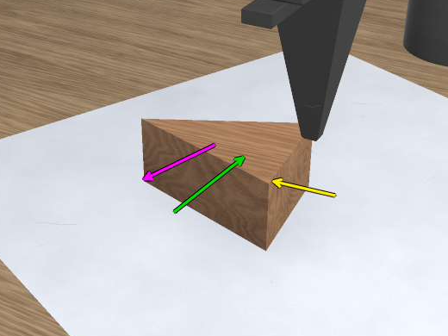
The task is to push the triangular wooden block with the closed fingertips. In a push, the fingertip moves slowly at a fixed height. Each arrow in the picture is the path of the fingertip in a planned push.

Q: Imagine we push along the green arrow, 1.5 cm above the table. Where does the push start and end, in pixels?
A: From (174, 211) to (242, 157)

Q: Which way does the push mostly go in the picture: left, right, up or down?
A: right

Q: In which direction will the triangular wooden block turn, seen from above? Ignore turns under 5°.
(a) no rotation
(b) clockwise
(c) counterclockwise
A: b
